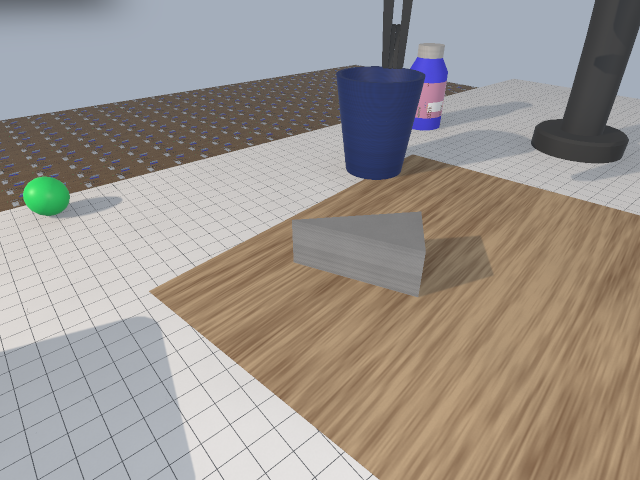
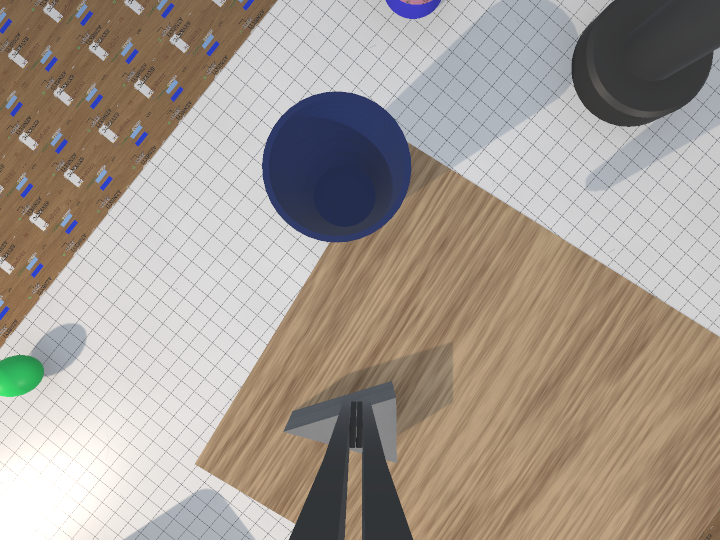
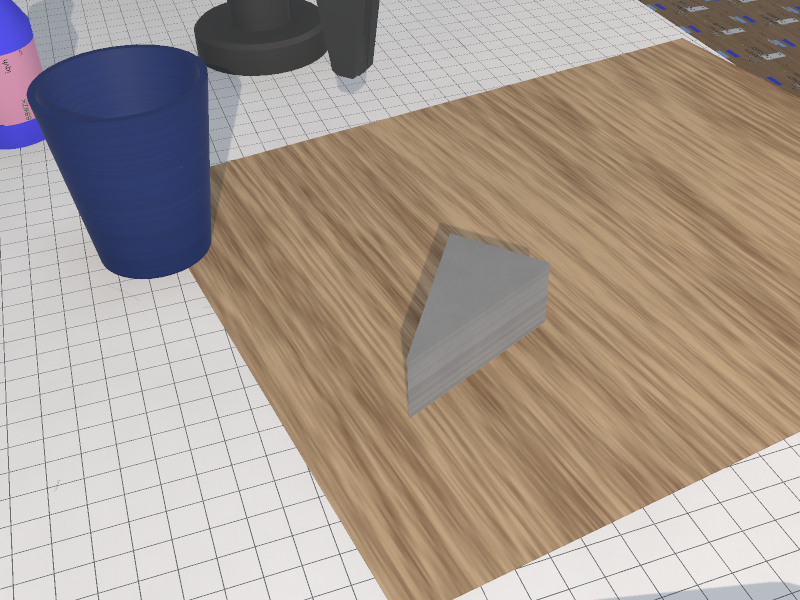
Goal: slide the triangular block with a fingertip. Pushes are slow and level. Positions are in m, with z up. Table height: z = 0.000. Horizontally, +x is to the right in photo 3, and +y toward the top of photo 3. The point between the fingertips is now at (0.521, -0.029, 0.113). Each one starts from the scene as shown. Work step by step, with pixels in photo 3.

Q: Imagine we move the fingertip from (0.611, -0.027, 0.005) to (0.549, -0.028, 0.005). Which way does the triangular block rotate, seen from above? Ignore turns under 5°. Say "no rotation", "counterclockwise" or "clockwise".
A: Center of mass: (470, 311)
Path: (570, 290) to (431, 294)
Looking along the push, its line passes 0.027 m right of the center of mass.
Pushing on the right turns it counterclockwise.
Answer: counterclockwise

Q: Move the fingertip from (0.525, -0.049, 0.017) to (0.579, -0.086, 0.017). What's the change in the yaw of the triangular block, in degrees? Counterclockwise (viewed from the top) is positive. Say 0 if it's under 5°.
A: Center of mass: (470, 311)
Path: (374, 302) to (510, 357)
Looking along the push, its line passes 0.018 m right of the center of mass.
Pushing on the right turns it counterclockwise.
Answer: 52

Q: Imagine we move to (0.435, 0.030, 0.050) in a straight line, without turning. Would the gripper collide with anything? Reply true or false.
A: Path of the gripper's tip: (353, 71) to (182, 147)
Height above the table: 0.113 m to 0.050 m
After 0.085 m, a finger hits the cup at (196, 90).
Answer: true

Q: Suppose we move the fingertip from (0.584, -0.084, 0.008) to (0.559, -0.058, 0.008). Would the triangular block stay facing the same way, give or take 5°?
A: Center of mass: (470, 311)
Path: (520, 372) to (456, 332)
Looking along the push, its line passes 0.007 m left of the center of mass.
Pushing on the left turns it clockwise.
Answer: No

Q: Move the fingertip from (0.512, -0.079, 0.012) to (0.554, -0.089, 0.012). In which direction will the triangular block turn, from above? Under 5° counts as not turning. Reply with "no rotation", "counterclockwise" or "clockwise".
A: Center of mass: (470, 311)
Path: (341, 360) to (447, 375)
Looking along the push, its line passes 0.036 m right of the center of mass.
Pushing on the right turns it counterclockwise.
Answer: counterclockwise

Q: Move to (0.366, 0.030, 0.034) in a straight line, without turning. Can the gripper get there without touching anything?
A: Path of the gripper's tip: (353, 71) to (44, 179)
Height above the table: 0.113 m to 0.034 m
After 0.082 m, a finger hits the cup at (184, 99).
Answer: No.

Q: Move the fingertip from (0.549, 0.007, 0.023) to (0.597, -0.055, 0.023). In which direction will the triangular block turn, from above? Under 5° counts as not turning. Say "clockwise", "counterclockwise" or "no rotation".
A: Center of mass: (470, 311)
Path: (428, 216) to (548, 297)
Looking along the push, its line passes 0.025 m left of the center of mass.
Pushing on the left turns it clockwise.
Answer: clockwise

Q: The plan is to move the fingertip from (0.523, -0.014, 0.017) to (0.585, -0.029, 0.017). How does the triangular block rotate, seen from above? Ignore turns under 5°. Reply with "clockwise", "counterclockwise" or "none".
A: Center of mass: (470, 311)
Path: (371, 255) to (513, 272)
Looking along the push, its line passes 0.030 m left of the center of mass.
Pushing on the left turns it clockwise.
Answer: clockwise
